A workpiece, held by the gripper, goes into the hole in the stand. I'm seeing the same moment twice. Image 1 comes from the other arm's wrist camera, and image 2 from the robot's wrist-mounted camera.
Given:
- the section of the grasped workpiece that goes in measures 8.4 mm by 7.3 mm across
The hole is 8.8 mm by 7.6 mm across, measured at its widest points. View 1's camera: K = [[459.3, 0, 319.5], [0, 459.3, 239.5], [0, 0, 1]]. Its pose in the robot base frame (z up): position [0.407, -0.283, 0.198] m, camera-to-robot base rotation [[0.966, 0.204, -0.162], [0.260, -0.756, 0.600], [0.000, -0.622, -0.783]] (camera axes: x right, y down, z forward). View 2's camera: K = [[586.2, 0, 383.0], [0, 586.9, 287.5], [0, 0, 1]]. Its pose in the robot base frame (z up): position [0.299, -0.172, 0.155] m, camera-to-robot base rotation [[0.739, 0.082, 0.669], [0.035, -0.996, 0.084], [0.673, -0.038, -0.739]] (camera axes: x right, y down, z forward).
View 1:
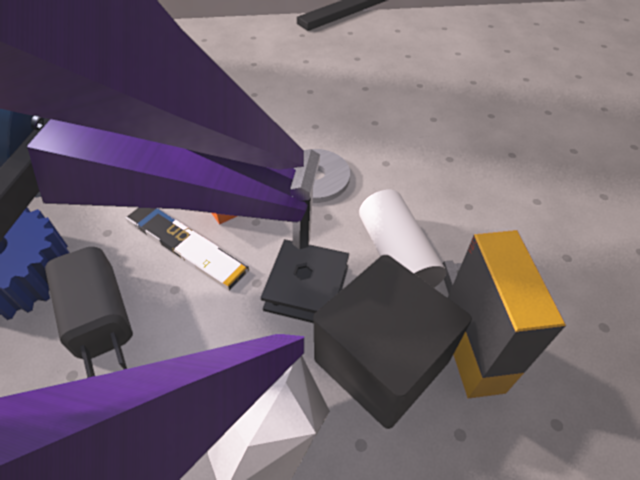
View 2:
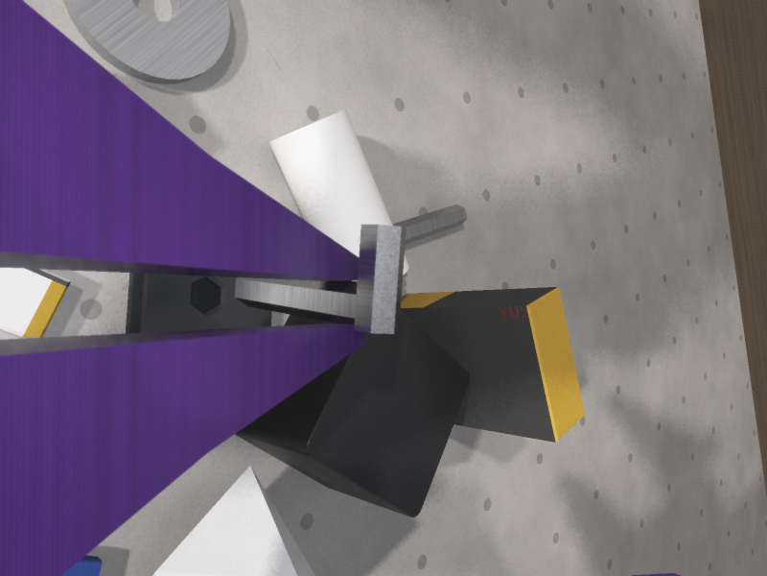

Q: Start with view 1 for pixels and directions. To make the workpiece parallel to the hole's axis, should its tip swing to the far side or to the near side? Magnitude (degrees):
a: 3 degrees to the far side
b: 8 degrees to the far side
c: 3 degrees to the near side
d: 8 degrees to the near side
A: d
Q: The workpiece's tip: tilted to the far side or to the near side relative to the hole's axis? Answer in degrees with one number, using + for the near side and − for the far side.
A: -8
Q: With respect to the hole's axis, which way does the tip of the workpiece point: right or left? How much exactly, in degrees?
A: Left, 2 degrees
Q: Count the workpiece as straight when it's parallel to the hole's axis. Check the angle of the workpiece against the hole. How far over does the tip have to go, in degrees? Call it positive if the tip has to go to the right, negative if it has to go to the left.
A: +2°
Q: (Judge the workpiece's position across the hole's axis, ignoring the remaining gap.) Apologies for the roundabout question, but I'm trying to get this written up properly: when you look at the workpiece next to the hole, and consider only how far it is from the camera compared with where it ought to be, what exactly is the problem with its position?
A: It's too far from the camera
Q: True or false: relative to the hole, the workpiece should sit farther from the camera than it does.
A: False
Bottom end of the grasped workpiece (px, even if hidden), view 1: (301, 242)
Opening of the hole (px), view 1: (304, 271)
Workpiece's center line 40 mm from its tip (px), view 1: (302, 188)
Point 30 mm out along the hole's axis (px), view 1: (302, 232)
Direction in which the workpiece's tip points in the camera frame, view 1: [-0.05, 0.51, 0.86]
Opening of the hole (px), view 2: (208, 295)
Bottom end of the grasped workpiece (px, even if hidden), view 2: (247, 288)
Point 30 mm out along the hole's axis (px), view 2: (270, 291)
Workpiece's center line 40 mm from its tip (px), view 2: (371, 306)
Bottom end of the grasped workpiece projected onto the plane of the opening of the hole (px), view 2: (205, 291)
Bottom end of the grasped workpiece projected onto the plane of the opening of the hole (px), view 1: (302, 269)
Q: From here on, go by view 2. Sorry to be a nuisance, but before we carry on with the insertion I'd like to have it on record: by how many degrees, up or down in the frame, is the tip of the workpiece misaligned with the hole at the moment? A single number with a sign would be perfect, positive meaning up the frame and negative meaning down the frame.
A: +7°
